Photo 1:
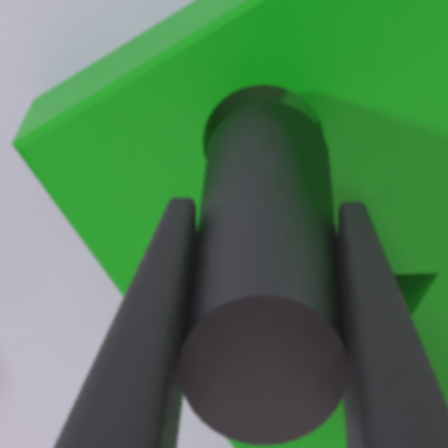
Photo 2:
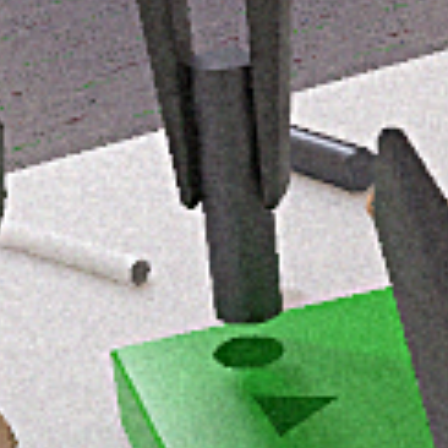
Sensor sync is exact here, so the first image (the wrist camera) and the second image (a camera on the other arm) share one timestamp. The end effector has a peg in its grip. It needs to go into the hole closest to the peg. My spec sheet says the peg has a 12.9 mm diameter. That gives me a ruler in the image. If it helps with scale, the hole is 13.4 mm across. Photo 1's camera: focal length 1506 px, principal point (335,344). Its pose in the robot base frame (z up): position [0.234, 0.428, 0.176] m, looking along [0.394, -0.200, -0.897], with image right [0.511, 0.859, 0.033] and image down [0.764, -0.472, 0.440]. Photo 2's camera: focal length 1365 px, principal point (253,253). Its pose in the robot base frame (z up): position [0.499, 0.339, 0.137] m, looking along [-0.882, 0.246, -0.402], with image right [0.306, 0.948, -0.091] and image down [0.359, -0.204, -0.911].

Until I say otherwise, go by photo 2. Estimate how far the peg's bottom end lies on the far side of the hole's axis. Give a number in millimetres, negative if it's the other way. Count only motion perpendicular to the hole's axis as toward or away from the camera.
0.7
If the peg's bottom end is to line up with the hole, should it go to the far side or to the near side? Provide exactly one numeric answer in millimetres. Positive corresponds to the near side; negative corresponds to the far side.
0.7
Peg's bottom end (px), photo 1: (268,161)
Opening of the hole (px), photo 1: (263,143)
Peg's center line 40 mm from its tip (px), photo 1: (264,325)
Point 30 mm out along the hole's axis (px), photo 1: (260,248)
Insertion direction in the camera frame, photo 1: [-0.03, -0.44, 0.90]
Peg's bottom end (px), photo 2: (248,310)
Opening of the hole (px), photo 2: (248,351)
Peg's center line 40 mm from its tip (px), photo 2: (227,104)
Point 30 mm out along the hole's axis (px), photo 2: (233,204)
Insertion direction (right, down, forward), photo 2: [0.09, 0.91, 0.40]
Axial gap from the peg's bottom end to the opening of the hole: 8.3 mm
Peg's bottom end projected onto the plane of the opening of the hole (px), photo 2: (252,349)
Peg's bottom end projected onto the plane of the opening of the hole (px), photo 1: (268,135)
